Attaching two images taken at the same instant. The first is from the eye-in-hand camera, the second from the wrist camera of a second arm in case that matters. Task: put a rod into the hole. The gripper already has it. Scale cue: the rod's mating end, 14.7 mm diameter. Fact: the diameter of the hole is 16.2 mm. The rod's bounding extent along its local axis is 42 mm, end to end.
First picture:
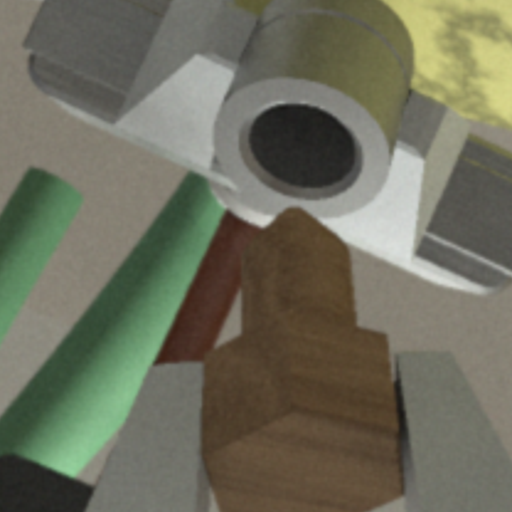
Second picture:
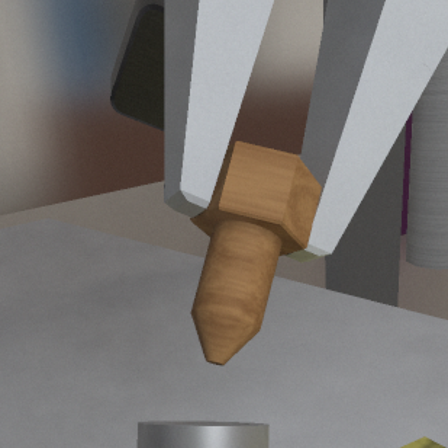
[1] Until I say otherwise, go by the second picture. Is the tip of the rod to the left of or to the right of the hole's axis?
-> right

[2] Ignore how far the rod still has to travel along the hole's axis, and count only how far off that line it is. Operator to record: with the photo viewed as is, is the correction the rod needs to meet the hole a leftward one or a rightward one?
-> Leftward

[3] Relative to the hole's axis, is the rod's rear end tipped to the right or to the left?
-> right

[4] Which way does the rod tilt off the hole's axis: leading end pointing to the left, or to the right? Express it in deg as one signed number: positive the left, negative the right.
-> 14

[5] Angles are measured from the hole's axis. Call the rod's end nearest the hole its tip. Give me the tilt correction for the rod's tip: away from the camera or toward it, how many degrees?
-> Away from the camera, 6°

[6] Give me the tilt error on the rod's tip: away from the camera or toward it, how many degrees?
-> Toward the camera, 6°

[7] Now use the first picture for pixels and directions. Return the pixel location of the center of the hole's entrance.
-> [300, 152]

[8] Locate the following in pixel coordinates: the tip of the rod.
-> [293, 216]

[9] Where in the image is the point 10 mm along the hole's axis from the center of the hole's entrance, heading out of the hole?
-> [284, 198]

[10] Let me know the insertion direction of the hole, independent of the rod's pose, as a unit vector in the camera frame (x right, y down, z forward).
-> [0.21, -0.66, 0.72]

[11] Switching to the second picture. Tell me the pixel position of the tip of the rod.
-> [214, 363]

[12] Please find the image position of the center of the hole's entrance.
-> [203, 423]

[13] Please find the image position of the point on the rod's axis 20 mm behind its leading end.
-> [238, 269]

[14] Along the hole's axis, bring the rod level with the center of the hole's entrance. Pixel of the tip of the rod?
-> [213, 423]

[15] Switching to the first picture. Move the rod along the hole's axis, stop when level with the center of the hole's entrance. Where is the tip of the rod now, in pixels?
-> [312, 159]

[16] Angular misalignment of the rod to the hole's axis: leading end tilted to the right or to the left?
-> left

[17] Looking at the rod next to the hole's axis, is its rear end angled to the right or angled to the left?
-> right
